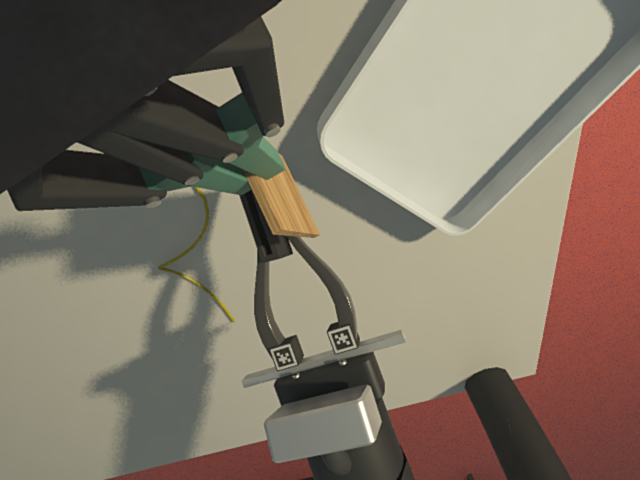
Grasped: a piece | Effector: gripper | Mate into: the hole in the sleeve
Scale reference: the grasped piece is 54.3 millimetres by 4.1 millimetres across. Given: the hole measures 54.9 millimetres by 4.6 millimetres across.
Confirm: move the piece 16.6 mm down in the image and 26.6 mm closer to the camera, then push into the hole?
No. That move goes the wrong way. Swing the piece's back end 2° down in the image, pivoting on its leading end. Turn it 7° clockwise, as seen from its back end. Shift the piece 16.6 mm down in the image and 26.6 mm farther from the camera. Then guide it straight in.
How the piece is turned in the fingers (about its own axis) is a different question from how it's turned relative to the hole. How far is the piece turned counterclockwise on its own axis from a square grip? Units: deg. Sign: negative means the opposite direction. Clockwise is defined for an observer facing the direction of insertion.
0
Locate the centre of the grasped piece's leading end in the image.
(298, 196)
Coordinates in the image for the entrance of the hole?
(254, 214)
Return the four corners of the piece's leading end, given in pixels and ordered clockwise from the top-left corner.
(276, 159), (282, 156), (320, 235), (314, 238)
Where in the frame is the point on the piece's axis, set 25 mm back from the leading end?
(284, 189)
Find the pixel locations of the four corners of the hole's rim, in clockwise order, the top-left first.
(238, 175), (244, 172), (271, 253), (265, 256)
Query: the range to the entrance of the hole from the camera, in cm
21.3 cm
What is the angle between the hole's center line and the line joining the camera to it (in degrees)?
23
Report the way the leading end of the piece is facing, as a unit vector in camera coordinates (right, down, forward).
[0.22, 0.03, 0.98]
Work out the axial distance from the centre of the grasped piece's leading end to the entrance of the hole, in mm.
4.0
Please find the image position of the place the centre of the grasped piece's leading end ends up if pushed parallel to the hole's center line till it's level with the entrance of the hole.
(299, 197)
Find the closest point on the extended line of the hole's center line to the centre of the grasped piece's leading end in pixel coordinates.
(252, 213)
